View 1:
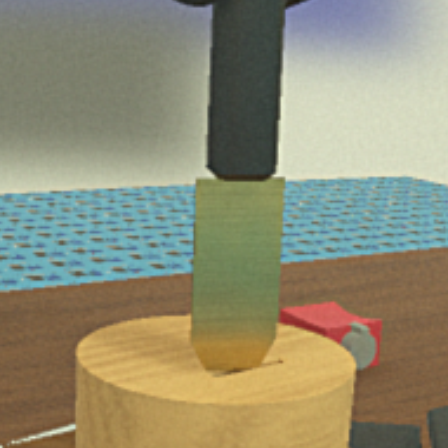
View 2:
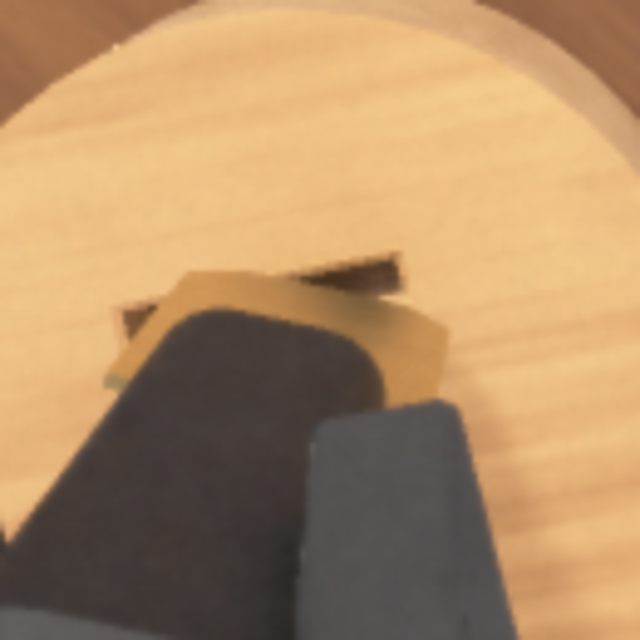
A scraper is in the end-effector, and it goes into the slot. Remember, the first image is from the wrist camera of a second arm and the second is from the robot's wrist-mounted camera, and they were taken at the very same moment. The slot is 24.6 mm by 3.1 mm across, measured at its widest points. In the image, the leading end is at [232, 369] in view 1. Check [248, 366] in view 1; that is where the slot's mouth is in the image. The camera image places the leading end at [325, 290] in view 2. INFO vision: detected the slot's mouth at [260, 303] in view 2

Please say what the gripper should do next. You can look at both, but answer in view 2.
Roll the scraper 23.6° counterclockwise, as seen from its tail end. Shift the scraper 5.7 mm left and 1.4 mm toward the bottom of the picture. Then slide it straight in.
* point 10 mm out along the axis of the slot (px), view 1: [251, 329]
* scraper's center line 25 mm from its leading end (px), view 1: [236, 275]
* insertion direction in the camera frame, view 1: [-0.06, 0.97, 0.22]
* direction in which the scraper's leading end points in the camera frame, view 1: [-0.05, 0.97, 0.26]
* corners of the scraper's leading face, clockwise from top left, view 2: [245, 270], [406, 305], [405, 311], [244, 276]
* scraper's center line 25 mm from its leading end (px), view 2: [298, 346]
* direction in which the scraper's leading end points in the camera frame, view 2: [0.07, -0.03, 1.00]
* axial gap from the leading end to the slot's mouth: 0.3 mm
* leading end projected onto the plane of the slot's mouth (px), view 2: [325, 289]
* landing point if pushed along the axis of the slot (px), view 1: [232, 370]
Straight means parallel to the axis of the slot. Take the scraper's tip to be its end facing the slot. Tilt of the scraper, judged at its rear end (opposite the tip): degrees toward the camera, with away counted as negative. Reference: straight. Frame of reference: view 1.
2.1°
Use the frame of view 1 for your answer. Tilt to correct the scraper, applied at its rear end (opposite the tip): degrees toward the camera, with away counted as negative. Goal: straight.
-2.1°
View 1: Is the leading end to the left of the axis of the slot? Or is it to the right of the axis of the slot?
left
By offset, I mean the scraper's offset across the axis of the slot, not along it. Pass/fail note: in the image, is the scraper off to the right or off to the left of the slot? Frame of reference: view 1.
Off to the left
